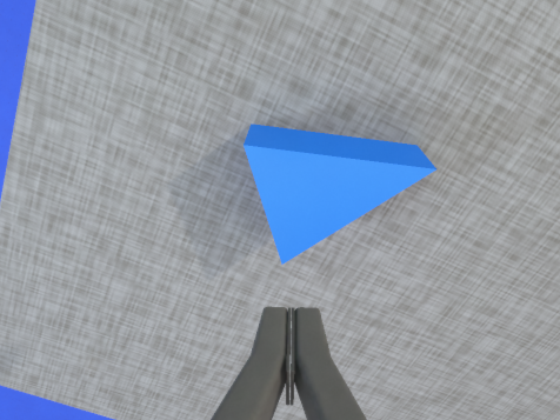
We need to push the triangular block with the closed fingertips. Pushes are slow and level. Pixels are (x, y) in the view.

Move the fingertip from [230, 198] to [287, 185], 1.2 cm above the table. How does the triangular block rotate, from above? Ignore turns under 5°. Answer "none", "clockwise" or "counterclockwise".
none

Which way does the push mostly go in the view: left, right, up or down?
right
